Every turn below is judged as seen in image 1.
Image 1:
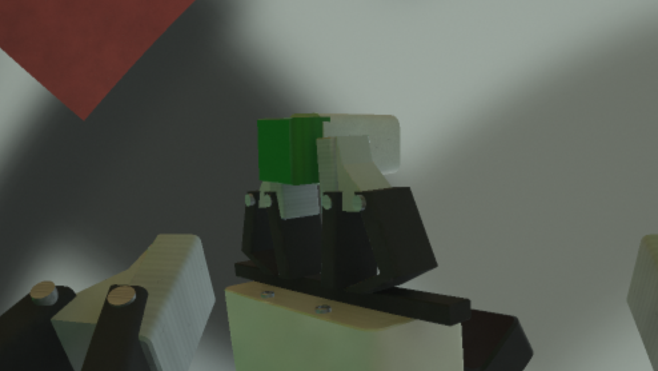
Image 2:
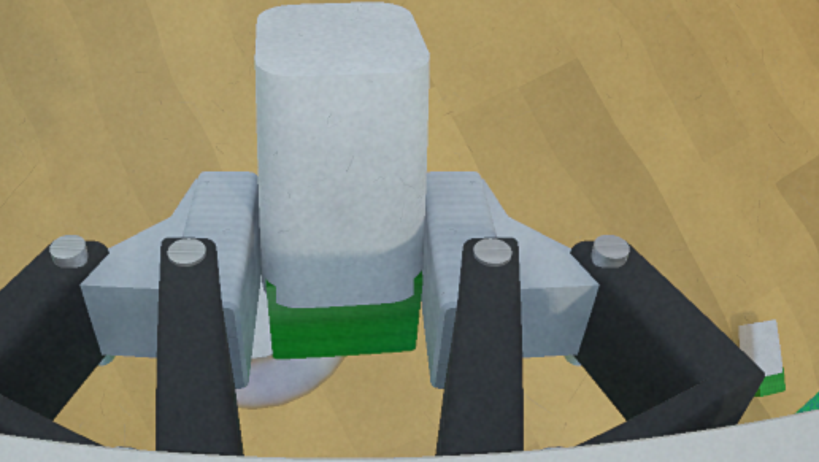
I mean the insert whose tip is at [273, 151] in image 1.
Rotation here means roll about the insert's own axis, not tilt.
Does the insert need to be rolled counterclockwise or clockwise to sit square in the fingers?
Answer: Counterclockwise
